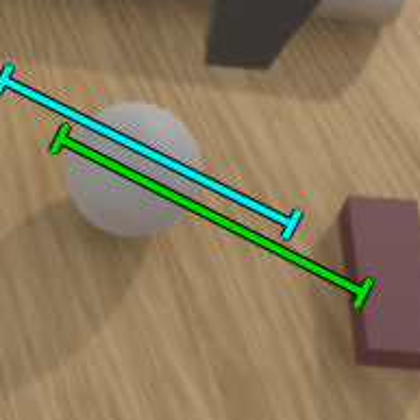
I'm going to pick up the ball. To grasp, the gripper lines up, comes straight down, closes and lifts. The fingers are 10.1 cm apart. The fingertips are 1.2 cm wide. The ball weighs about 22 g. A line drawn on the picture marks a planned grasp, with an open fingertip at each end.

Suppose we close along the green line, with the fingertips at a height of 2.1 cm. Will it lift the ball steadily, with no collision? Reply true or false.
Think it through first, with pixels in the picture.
Open fingertips: (60, 138) and (363, 292)
Way in: clear.
The fingers overlap it by 2.0 cm from their tips.
Width at the pads: 4.0 cm
Once gripped, the pads press on it head-on.
Weight: about 22 g
Center of mass: (132, 169), 0.2 cm horizontally from the middle of where it's gripped
The pads can hold that.
Answer: true
